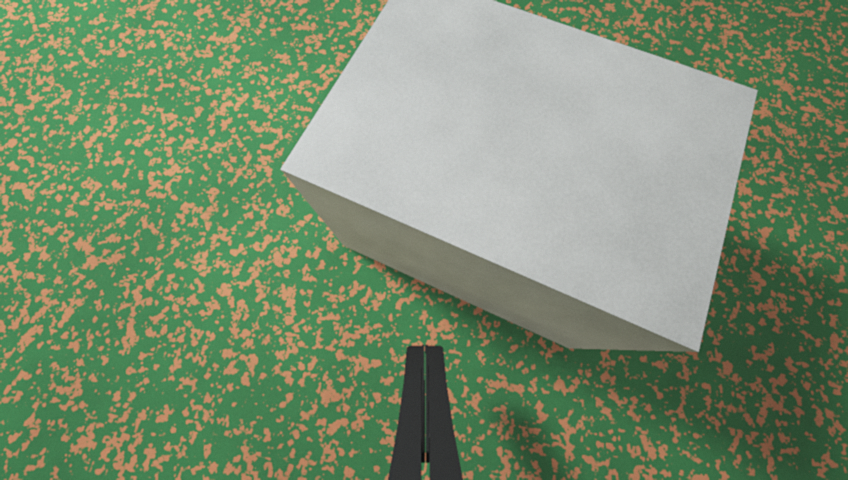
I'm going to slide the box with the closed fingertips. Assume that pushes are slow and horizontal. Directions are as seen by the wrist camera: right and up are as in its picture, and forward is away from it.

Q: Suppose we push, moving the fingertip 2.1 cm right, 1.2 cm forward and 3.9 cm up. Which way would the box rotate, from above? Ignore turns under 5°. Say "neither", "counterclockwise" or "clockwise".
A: neither
